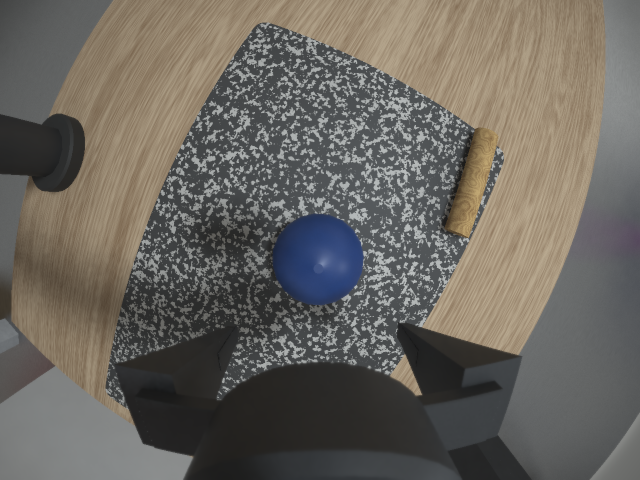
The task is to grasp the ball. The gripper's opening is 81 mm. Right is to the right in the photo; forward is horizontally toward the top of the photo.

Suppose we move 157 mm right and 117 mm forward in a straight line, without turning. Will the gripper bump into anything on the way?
No
